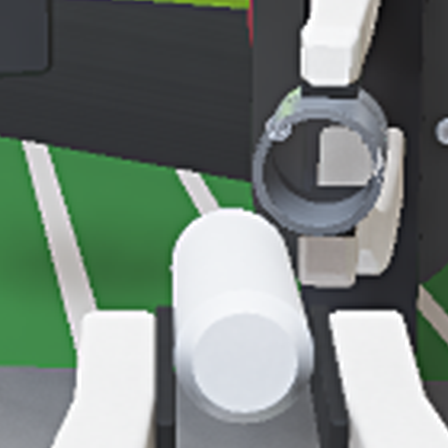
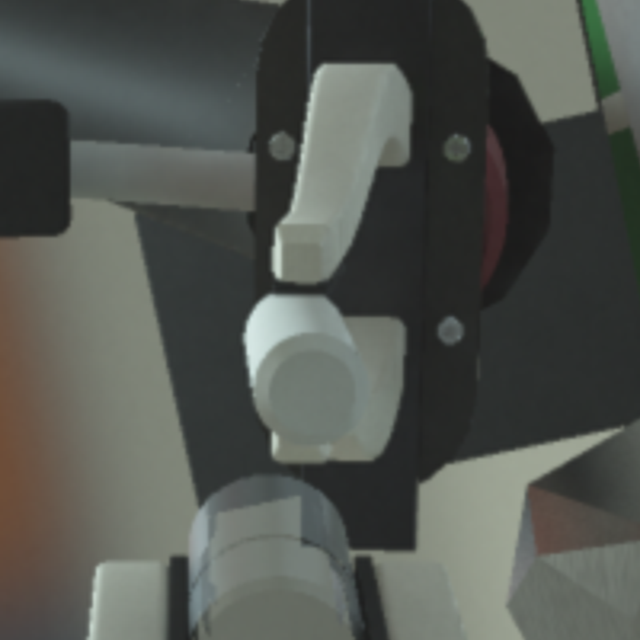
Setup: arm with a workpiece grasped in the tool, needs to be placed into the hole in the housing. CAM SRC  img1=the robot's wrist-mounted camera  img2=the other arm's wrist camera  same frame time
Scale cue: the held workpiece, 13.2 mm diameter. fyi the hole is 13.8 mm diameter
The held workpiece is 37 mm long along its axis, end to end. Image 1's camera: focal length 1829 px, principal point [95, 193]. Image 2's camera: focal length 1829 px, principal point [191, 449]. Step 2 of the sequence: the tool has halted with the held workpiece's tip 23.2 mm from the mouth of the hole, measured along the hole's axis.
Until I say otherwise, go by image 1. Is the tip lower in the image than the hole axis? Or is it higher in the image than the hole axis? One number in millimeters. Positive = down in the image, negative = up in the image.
+6
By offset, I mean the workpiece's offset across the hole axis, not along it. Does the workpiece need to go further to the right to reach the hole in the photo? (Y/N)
Y
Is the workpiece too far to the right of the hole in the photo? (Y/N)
N
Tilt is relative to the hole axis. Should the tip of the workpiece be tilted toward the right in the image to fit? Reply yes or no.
yes
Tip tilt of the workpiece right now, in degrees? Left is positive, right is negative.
+9°
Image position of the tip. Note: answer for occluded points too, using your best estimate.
[229, 262]
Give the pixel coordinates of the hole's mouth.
[317, 172]
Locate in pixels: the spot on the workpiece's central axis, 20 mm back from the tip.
[237, 311]
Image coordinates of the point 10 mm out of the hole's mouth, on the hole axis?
[312, 189]
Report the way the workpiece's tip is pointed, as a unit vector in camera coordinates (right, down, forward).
[0.03, -0.22, 0.98]
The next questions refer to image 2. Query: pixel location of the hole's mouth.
[267, 547]
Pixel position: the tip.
[312, 392]
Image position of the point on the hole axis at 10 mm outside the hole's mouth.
[263, 508]
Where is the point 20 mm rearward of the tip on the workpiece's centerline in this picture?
[302, 359]
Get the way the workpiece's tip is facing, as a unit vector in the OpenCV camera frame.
[0.00, 0.23, -0.97]
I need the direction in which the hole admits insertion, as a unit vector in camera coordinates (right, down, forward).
[0.00, 0.38, -0.93]
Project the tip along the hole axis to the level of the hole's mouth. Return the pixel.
[326, 473]
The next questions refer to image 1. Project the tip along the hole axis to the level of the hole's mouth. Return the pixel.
[250, 216]
